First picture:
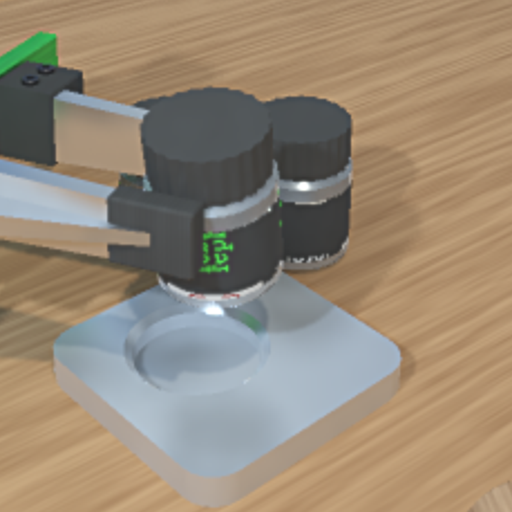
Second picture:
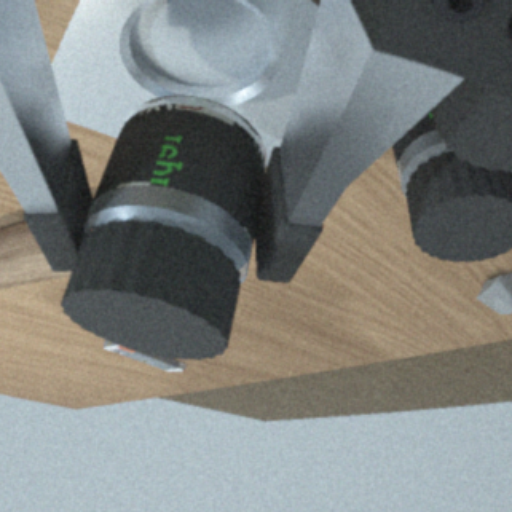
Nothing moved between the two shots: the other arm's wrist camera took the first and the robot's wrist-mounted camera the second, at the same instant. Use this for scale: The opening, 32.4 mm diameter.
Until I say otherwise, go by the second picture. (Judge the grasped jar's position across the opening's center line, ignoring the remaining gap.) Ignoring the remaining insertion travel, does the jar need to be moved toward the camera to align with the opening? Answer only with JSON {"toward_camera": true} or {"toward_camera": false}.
{"toward_camera": true}
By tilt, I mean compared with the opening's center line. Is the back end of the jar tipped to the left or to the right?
left
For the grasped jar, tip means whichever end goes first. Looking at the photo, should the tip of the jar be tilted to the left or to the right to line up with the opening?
To the left.
